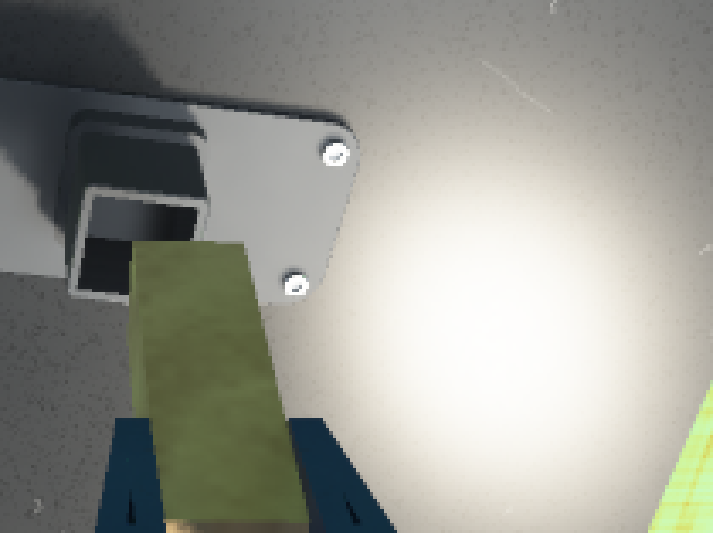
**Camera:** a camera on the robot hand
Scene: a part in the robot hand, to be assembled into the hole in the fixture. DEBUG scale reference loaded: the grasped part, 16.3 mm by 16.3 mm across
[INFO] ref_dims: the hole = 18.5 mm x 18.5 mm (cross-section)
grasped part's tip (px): (184, 290)
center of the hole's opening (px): (136, 249)
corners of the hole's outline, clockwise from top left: (93, 195), (199, 208), (177, 301), (76, 289)
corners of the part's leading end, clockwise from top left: (132, 241), (244, 242), (233, 337), (127, 336)
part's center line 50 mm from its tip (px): (215, 499)
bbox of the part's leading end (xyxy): [127, 241, 244, 337]
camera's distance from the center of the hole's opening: 23.7 cm
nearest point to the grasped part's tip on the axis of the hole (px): (149, 358)
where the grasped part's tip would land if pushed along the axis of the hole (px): (166, 186)
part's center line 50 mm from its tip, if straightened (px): (220, 501)
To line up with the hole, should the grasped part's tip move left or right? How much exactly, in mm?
left, 6.6 mm
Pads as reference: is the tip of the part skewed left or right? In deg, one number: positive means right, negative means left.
+1
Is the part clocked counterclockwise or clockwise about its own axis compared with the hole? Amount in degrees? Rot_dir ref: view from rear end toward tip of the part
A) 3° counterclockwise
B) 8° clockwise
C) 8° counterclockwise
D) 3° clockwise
C
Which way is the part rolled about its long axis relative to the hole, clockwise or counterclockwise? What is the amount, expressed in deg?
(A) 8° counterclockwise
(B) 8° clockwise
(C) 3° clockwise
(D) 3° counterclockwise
A
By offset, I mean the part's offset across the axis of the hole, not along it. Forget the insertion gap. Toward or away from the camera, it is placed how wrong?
Too much toward the camera
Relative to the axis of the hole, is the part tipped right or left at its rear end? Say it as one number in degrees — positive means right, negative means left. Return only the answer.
-1
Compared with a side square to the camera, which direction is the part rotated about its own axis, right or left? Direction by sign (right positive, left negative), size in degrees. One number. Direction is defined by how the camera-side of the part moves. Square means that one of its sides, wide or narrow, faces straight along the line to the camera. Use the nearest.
+12
